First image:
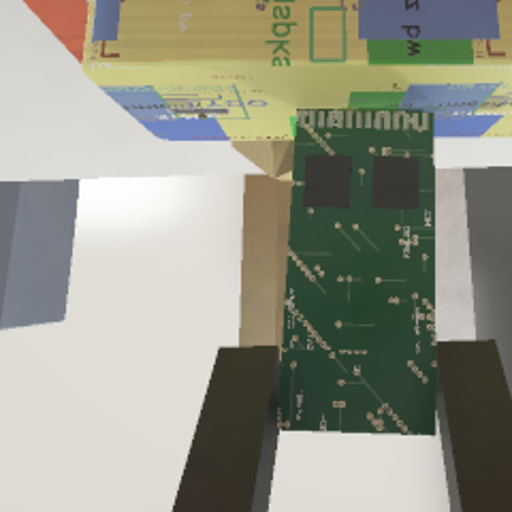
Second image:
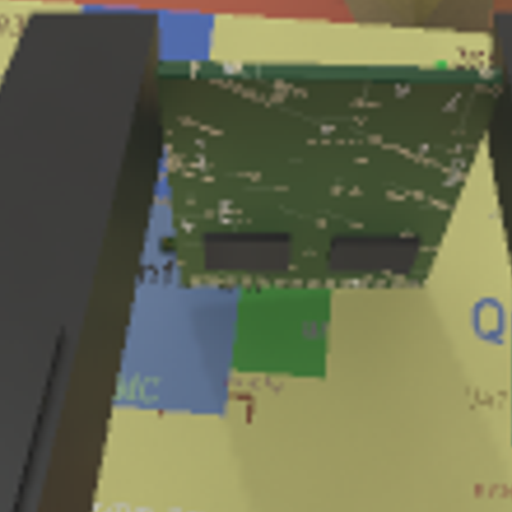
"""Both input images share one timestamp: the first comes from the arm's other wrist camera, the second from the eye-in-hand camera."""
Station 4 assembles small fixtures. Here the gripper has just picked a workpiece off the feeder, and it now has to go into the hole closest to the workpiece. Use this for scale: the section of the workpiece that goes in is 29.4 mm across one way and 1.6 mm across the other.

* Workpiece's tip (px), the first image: (365, 110)
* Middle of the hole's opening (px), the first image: (377, 109)
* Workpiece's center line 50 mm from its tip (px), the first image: (358, 366)
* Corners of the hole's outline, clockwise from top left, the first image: (309, 108), (445, 107), (443, 109), (309, 111)
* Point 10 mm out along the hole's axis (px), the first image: (379, 154)
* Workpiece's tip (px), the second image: (301, 281)
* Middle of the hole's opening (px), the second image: (280, 254)
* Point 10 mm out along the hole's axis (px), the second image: (278, 228)
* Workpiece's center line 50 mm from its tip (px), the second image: (324, 122)
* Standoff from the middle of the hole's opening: 1.2 mm
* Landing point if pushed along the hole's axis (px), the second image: (302, 284)
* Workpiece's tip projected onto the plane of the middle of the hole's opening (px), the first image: (365, 105)

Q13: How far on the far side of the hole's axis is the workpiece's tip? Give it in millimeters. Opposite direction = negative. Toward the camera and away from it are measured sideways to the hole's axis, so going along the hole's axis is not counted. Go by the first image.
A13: -3.7

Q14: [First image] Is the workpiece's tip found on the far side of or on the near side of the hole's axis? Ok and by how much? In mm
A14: Near side, 3.7 mm

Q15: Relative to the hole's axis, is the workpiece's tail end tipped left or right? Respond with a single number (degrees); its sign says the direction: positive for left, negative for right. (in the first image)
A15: 3.1

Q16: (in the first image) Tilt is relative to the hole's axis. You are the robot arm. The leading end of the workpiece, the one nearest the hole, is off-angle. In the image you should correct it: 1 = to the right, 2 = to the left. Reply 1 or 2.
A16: 2

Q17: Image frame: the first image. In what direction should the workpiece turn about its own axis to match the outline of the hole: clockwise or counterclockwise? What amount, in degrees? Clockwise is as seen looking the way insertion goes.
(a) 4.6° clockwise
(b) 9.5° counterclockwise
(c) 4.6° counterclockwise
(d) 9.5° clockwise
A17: a

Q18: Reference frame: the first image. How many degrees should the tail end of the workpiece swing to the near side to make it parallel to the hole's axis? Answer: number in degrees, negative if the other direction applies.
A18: 0.3

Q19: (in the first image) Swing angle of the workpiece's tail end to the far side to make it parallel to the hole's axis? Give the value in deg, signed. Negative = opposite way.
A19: -0.3
